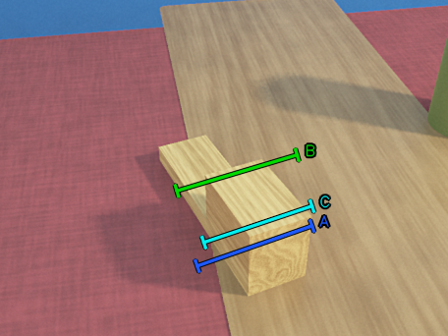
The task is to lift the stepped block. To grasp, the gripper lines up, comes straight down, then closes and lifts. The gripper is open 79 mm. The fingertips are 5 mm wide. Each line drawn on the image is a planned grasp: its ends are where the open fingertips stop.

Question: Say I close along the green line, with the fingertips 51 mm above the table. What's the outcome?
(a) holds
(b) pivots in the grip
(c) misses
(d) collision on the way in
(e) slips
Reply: c
